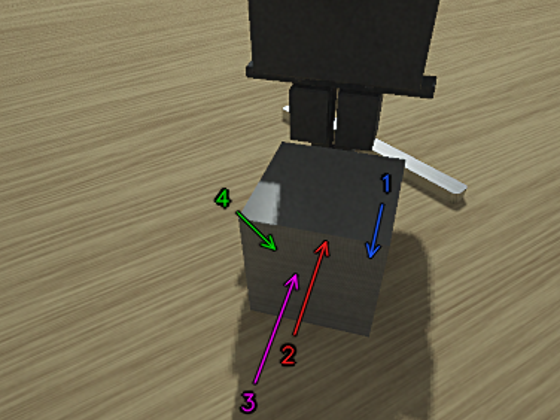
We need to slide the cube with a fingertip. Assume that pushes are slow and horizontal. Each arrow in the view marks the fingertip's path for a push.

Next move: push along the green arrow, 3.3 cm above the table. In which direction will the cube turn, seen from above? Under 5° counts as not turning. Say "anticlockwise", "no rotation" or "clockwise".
anticlockwise
